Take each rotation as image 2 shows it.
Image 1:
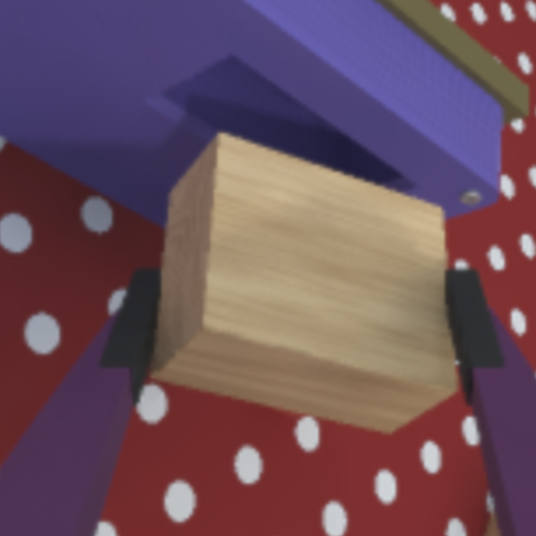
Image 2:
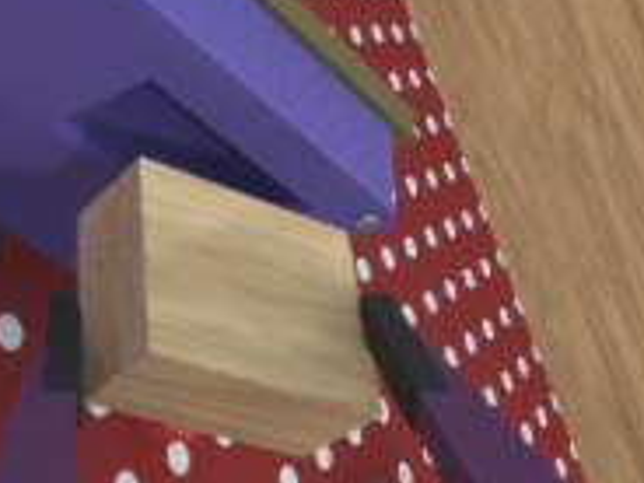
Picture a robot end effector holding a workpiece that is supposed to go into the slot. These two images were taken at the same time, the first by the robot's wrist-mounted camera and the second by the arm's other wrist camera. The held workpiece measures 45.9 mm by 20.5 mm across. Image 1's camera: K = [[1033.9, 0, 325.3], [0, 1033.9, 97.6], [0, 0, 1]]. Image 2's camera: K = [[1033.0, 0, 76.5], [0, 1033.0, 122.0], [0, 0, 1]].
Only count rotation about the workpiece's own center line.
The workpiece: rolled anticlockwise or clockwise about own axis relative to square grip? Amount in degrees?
Clockwise, 30°
